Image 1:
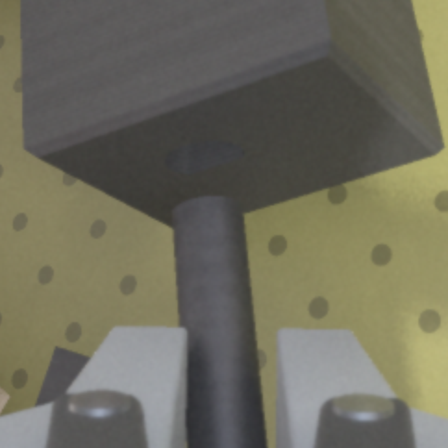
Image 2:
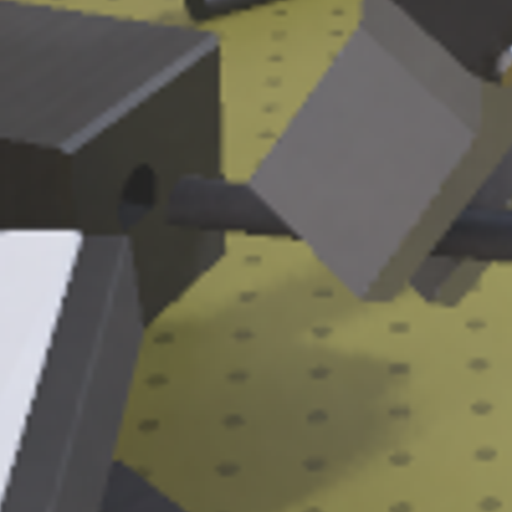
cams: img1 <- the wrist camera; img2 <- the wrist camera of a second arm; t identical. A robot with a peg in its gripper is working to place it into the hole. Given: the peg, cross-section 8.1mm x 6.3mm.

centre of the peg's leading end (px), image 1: (207, 212)
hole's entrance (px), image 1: (204, 158)
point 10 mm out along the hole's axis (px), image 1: (213, 240)
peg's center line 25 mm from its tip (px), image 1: (226, 440)
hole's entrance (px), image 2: (138, 200)
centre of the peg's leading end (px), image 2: (182, 208)
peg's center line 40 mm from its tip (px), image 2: (476, 240)
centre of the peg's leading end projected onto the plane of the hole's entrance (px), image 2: (136, 200)
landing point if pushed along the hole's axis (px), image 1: (201, 158)

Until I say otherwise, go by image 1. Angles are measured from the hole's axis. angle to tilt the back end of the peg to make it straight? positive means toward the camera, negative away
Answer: -3.6°

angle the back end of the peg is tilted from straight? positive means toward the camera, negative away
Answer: +3.6°

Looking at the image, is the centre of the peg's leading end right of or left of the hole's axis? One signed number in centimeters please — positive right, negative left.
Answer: -0.03

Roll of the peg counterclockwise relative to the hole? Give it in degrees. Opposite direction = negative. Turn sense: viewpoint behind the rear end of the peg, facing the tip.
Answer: -29.5

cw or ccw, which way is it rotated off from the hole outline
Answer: cw

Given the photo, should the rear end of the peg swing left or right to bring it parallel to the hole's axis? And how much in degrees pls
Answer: right, 1.2°
